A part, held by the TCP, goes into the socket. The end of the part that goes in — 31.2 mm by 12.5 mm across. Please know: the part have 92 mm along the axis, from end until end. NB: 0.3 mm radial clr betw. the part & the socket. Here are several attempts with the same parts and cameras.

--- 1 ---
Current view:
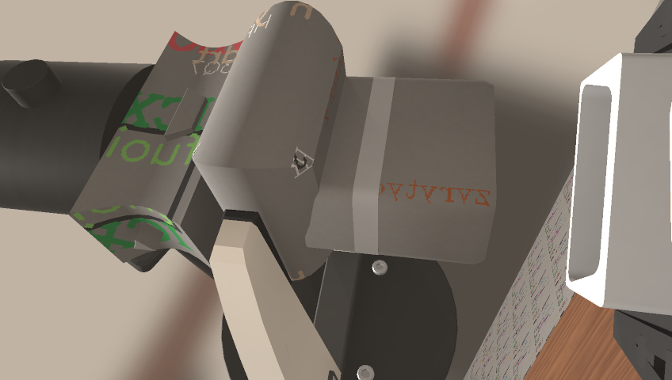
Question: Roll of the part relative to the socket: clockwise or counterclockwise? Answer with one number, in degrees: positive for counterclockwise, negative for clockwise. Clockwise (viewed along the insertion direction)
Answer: +33

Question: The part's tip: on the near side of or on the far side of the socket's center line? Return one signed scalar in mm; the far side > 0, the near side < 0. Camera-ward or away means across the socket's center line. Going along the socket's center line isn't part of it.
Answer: +0.7

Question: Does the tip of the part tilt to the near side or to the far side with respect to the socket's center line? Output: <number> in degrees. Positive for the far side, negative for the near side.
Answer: 0

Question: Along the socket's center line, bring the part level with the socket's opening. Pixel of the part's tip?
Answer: (588, 167)

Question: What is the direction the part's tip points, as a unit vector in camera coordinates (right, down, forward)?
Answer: [0.98, 0.08, -0.19]

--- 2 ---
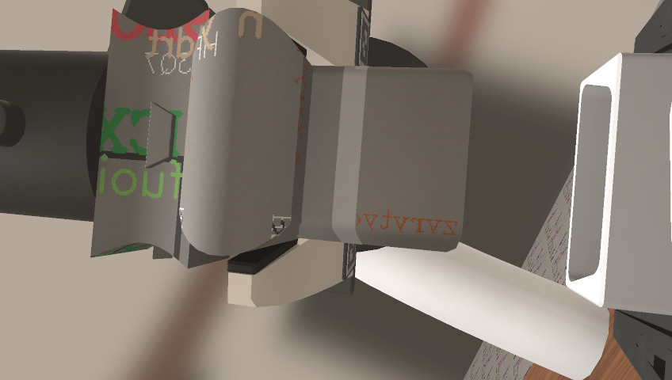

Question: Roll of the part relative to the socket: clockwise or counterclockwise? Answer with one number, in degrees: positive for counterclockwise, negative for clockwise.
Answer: +1

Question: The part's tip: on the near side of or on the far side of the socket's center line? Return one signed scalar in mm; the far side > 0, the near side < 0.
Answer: +0.7

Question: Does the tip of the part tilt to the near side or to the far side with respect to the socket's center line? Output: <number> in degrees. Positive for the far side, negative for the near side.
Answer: 0

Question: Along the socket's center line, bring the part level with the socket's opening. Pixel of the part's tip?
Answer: (589, 165)

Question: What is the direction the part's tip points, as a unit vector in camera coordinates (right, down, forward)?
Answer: [0.98, 0.07, -0.19]

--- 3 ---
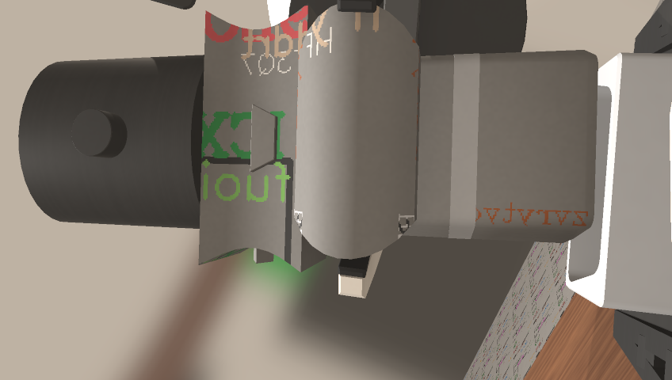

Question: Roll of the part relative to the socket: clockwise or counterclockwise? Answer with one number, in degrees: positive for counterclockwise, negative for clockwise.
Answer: -1

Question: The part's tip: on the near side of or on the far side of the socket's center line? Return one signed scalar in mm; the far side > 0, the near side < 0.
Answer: +0.8

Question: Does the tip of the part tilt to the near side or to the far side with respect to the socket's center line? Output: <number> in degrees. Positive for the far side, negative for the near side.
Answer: -2

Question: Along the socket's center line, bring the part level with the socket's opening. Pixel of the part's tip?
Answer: (591, 144)

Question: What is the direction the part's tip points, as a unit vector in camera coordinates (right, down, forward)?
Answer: [0.97, 0.03, -0.23]

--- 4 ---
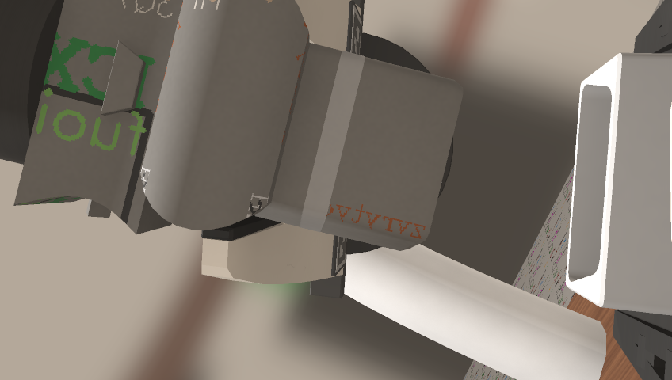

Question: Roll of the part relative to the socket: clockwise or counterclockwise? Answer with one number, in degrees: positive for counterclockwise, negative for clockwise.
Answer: 0

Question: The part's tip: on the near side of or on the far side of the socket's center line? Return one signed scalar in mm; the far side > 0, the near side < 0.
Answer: +2.3

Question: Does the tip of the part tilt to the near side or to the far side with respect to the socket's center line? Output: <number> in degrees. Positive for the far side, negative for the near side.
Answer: +13

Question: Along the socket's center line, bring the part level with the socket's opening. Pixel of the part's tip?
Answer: (584, 174)

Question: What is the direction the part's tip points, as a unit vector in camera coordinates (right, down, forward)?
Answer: [0.97, 0.24, 0.04]
